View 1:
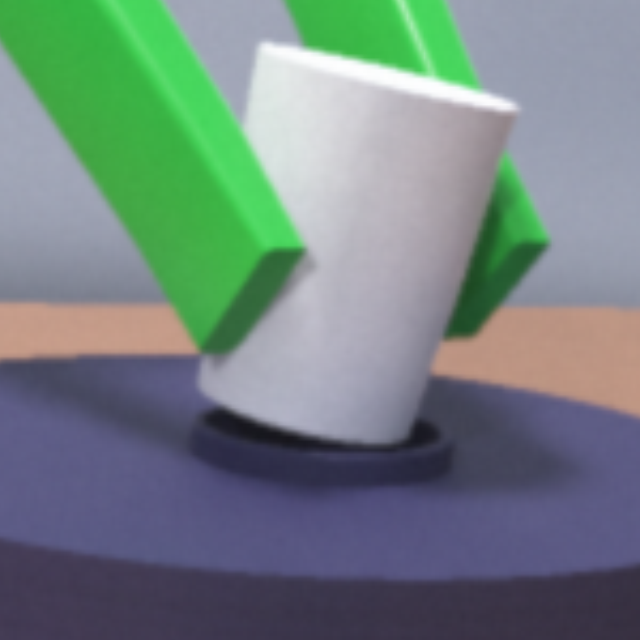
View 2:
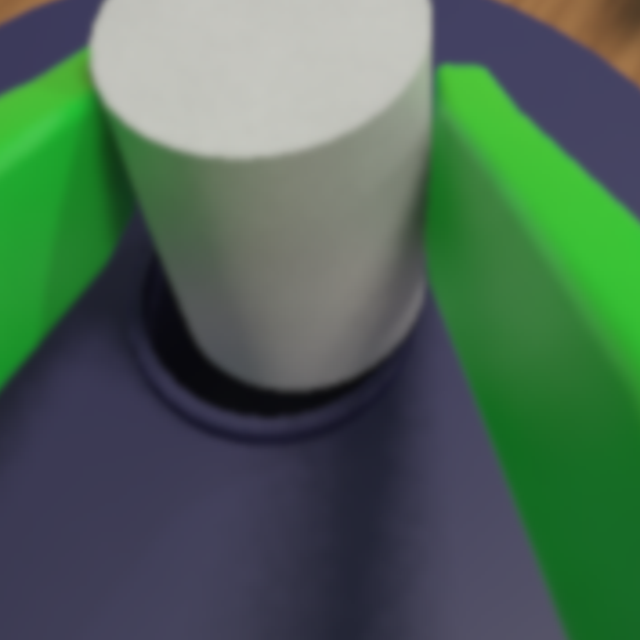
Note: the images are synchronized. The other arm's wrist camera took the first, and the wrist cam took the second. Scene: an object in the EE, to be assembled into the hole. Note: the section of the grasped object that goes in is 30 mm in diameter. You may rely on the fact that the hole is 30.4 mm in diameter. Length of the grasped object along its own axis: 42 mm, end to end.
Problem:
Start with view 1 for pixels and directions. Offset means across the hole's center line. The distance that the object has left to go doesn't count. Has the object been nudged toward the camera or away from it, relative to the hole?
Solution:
Toward it
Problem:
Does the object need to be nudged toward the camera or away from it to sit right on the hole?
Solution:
Away from it
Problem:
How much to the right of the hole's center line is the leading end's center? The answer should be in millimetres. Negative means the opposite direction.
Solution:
-3
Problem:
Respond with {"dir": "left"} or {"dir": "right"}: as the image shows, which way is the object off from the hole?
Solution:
{"dir": "left"}
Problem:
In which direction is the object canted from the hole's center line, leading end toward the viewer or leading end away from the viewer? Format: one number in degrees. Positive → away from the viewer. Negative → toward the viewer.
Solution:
+1
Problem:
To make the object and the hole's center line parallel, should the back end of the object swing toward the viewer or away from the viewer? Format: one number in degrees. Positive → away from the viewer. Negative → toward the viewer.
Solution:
+1
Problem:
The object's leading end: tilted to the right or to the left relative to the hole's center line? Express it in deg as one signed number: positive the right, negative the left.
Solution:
-10
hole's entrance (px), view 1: (322, 425)
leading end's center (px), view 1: (302, 408)
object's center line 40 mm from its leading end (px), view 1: (384, 90)
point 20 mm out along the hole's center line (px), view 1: (335, 267)
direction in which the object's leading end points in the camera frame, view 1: [-0.22, 0.92, 0.31]
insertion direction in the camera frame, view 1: [-0.05, 0.96, 0.29]
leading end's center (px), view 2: (306, 282)
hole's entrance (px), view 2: (276, 291)
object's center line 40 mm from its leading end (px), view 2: (265, 38)
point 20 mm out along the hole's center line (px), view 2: (276, 201)
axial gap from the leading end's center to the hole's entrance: 3 mm
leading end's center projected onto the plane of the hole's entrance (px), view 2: (305, 292)
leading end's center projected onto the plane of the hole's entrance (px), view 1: (301, 427)
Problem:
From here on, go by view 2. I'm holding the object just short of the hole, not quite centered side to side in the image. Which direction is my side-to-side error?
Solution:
Rightward.
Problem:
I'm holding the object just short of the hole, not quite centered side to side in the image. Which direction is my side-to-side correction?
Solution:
Leftward.
